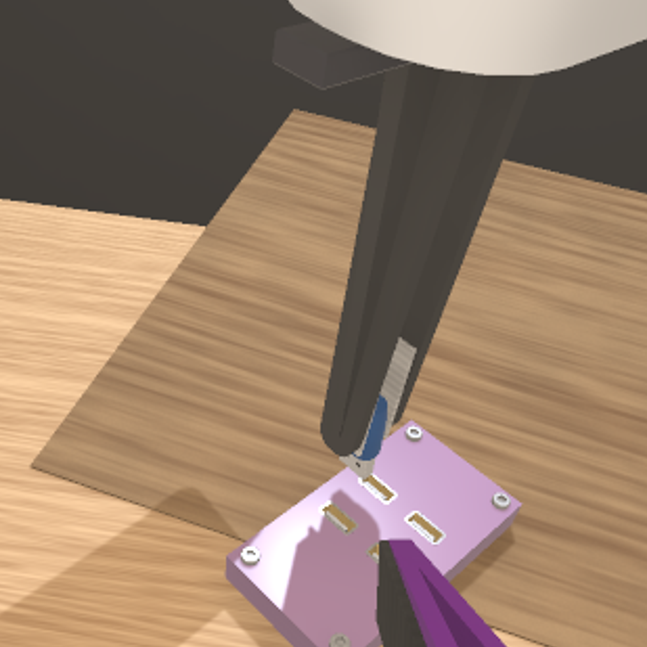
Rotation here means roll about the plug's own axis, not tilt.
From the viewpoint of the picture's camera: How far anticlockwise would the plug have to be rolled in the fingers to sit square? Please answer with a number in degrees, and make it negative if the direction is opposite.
+2
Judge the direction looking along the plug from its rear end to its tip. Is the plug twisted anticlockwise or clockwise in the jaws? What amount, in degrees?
clockwise, 2°
